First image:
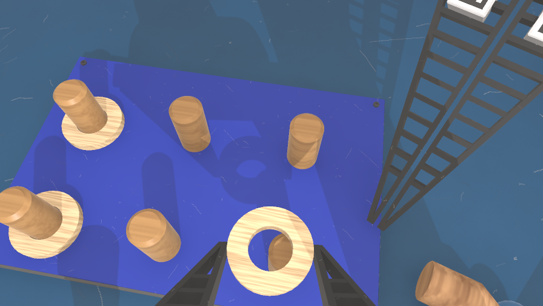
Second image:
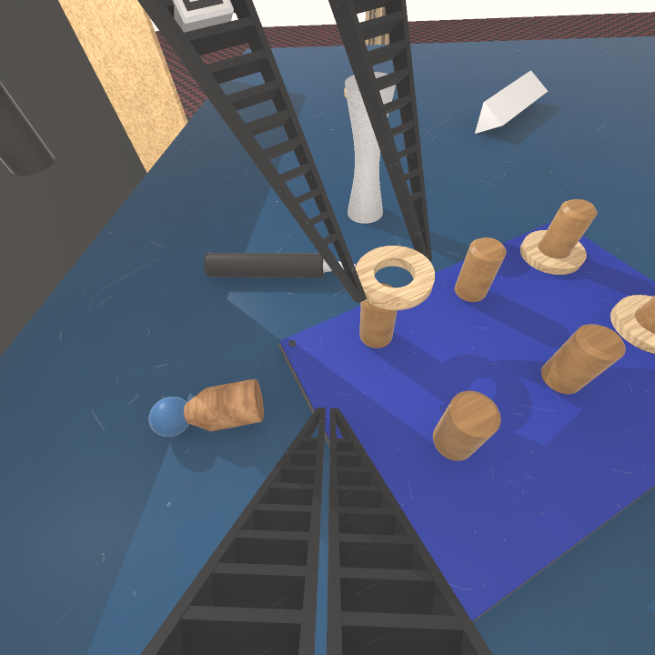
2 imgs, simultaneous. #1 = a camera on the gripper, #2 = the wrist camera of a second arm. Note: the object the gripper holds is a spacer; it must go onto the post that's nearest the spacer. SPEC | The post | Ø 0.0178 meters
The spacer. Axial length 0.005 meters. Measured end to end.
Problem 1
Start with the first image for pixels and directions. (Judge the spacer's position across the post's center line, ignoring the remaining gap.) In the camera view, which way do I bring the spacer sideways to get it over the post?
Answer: To the right
